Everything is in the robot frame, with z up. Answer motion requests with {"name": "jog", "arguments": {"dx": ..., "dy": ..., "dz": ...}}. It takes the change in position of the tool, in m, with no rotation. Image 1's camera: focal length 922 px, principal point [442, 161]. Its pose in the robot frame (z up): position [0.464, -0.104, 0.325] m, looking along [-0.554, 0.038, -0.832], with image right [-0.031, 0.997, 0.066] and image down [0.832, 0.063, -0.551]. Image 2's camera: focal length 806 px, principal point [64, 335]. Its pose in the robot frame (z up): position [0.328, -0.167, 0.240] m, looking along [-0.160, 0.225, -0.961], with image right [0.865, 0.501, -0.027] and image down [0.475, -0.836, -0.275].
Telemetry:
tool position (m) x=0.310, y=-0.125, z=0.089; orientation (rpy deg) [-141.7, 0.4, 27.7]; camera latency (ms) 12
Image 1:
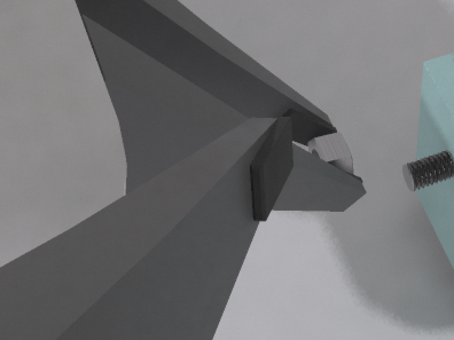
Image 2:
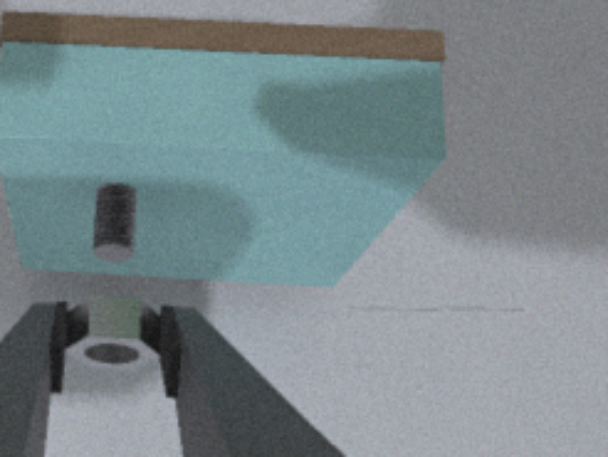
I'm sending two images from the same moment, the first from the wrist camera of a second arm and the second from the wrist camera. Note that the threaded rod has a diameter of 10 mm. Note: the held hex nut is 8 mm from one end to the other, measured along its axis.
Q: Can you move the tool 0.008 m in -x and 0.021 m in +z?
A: {"name": "jog", "arguments": {"dx": -0.008, "dy": 0.000, "dz": 0.021}}
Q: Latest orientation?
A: [-141.7, 0.4, 27.7]
